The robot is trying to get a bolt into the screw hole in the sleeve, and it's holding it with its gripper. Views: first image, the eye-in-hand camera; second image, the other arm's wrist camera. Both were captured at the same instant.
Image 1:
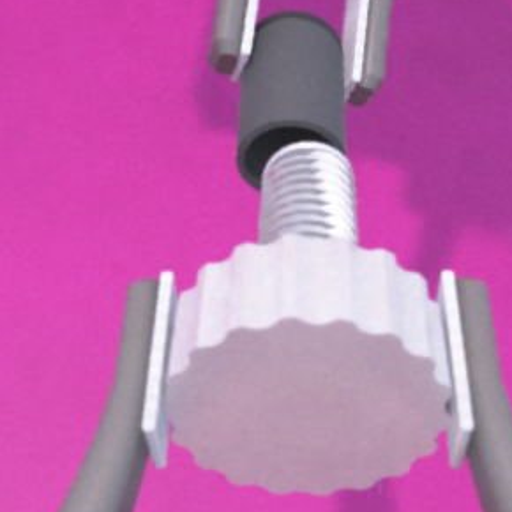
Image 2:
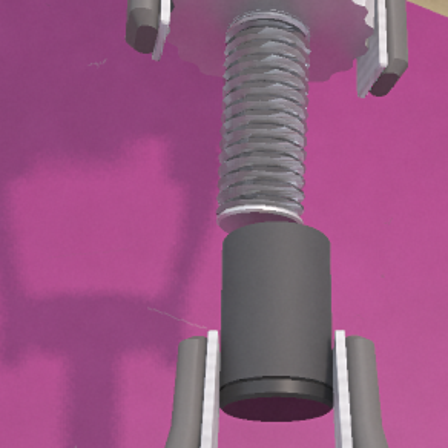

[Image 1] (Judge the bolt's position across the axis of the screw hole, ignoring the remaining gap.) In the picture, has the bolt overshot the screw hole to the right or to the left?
It has overshot to the right.

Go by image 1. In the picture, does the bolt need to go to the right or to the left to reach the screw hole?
It needs to go to the left.

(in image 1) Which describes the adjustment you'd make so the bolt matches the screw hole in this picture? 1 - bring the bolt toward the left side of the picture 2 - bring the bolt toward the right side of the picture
1

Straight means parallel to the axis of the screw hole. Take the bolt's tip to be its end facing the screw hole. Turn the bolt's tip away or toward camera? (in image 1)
toward
